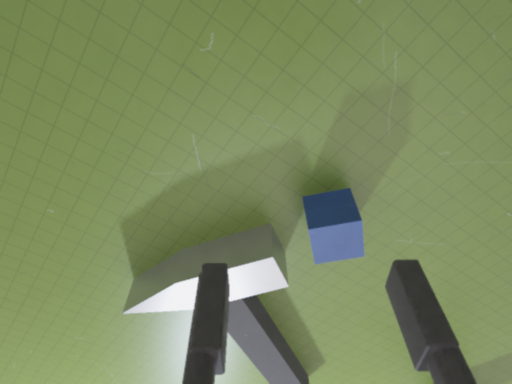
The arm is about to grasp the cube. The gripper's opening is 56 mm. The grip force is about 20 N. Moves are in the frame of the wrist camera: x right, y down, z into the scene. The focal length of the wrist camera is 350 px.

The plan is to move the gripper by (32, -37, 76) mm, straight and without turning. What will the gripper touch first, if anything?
Nothing
